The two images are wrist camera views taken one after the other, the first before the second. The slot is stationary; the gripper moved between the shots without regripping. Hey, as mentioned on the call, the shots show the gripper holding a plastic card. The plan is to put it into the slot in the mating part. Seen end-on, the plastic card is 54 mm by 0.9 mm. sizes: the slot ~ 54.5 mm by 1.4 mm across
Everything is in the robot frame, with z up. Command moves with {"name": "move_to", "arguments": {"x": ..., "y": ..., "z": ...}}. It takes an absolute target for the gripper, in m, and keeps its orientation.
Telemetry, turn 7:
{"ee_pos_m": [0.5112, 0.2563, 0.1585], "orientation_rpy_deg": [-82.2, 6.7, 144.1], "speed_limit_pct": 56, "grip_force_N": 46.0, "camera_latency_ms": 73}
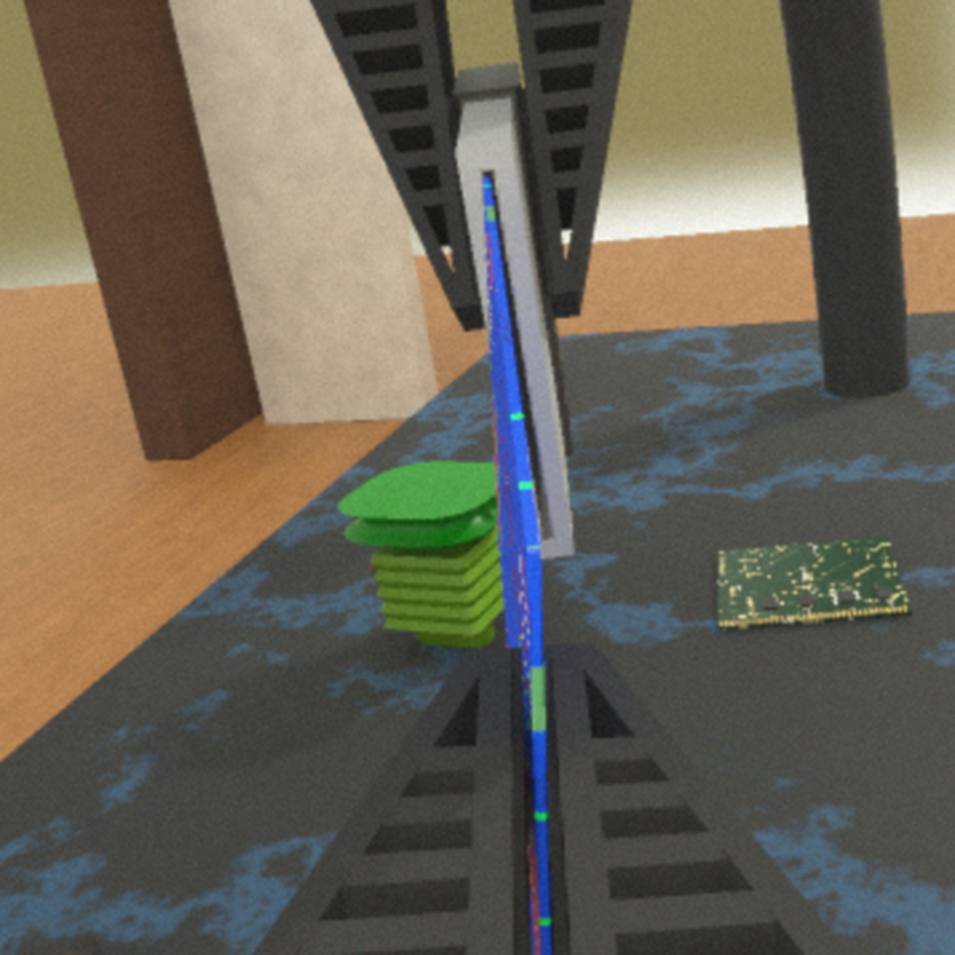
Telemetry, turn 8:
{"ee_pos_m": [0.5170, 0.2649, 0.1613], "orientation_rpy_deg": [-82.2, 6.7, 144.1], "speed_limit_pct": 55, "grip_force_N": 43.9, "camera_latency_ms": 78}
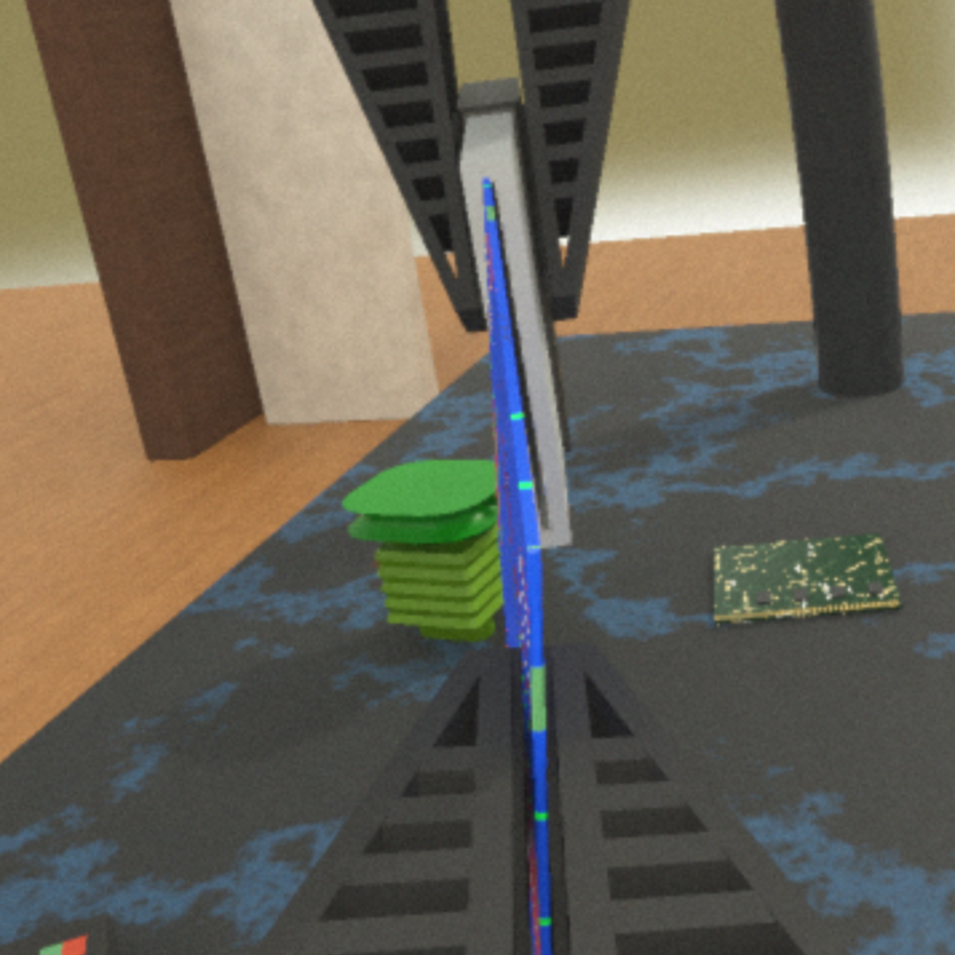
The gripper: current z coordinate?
0.1613

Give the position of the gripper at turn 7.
[0.5112, 0.2563, 0.1585]

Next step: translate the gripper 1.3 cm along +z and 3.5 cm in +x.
{"name": "move_to", "arguments": {"x": 0.5520, "y": 0.2649, "z": 0.1743}}
